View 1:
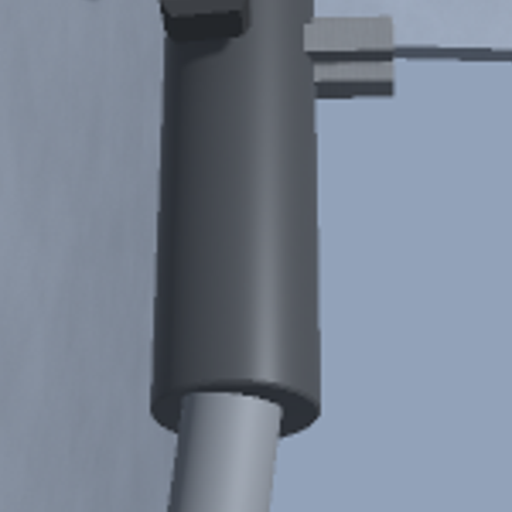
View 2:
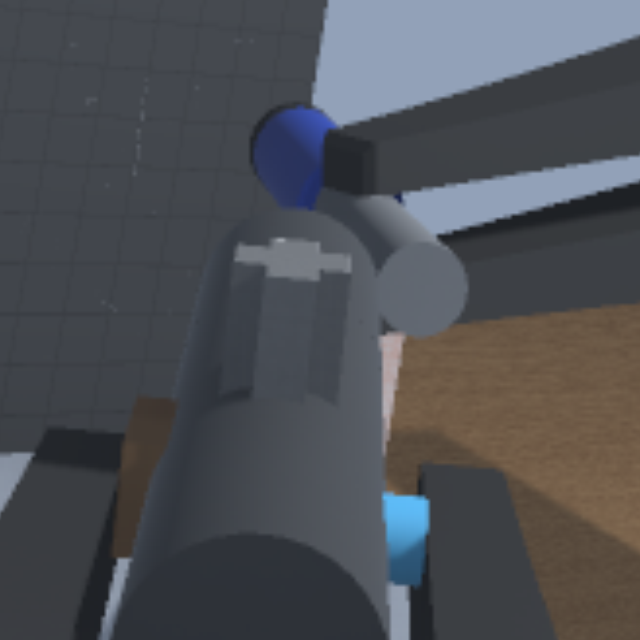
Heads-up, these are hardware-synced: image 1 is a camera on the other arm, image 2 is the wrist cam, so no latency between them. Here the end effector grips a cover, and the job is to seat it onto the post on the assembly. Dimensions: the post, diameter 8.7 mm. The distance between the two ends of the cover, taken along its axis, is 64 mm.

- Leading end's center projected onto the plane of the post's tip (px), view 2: (287, 291)
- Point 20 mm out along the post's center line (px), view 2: (469, 342)

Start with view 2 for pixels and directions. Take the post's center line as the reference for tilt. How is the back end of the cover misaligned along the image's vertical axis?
Tilted down
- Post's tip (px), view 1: (232, 404)
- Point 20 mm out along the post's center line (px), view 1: (260, 190)
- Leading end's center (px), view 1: (235, 414)

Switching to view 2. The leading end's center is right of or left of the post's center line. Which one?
Left

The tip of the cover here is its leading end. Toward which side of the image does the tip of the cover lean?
Right

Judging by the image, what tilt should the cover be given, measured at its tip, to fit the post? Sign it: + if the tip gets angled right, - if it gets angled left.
-9°
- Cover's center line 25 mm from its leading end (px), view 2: (278, 404)
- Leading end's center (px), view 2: (290, 295)
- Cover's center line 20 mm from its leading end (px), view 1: (237, 227)
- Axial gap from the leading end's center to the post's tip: 1.7 mm
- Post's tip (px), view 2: (422, 289)
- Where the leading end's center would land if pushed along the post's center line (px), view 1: (233, 432)

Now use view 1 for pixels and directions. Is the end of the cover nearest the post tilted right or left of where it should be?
right

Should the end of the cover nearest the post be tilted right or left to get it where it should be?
left

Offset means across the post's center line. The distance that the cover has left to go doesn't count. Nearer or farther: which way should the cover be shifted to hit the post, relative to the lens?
Nearer

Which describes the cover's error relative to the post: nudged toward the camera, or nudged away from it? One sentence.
It's nudged away from the camera.
